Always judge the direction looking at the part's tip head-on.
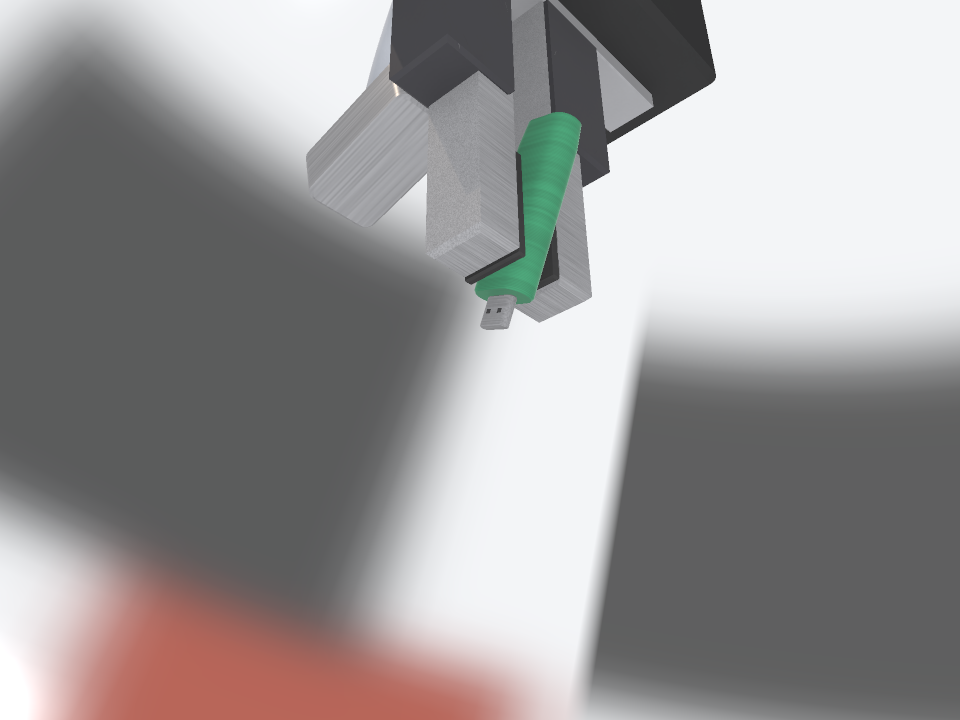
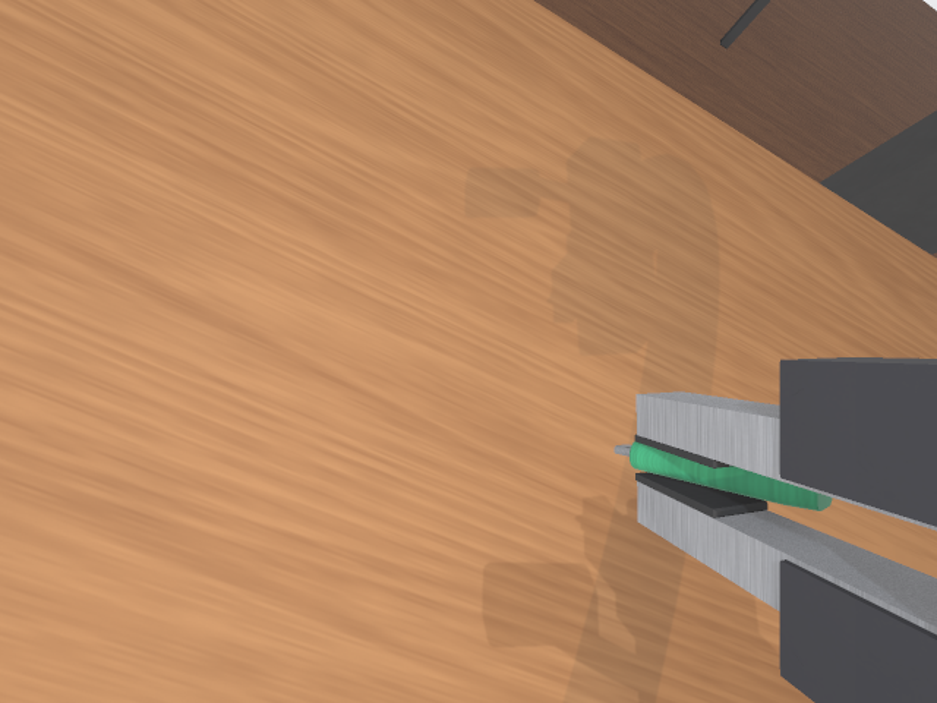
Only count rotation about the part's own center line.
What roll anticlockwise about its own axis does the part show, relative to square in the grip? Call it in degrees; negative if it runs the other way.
6
